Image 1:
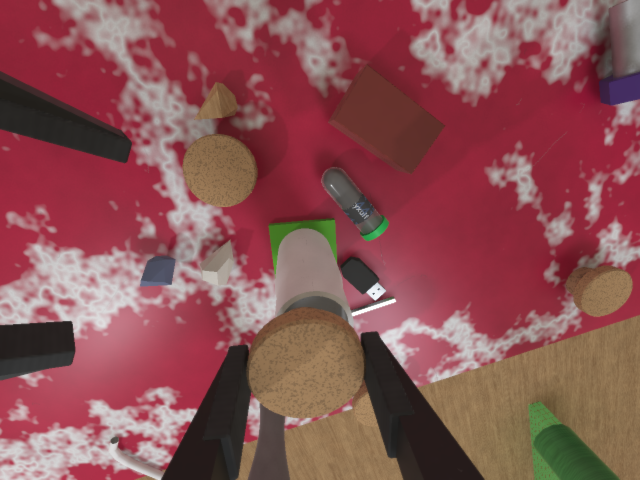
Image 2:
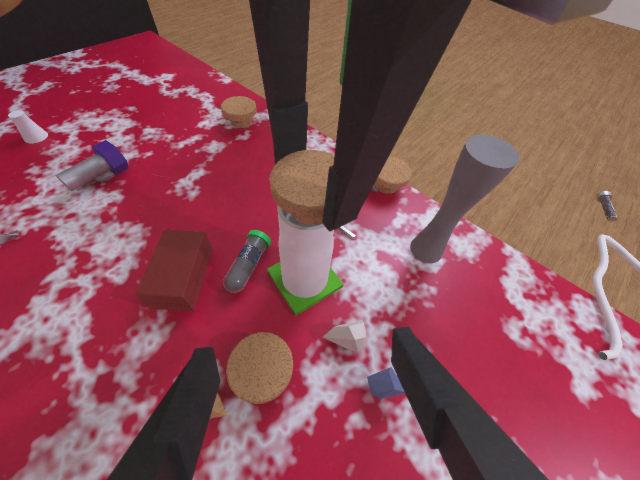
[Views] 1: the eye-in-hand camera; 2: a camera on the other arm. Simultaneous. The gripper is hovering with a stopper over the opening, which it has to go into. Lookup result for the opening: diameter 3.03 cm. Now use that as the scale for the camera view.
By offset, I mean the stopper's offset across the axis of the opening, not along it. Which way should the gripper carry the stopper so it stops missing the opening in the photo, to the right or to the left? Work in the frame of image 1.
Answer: It should carry it to the right.
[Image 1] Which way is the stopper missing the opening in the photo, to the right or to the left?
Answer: It's missing it to the left.
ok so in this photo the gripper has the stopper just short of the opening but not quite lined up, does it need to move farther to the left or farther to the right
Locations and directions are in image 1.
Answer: farther to the right
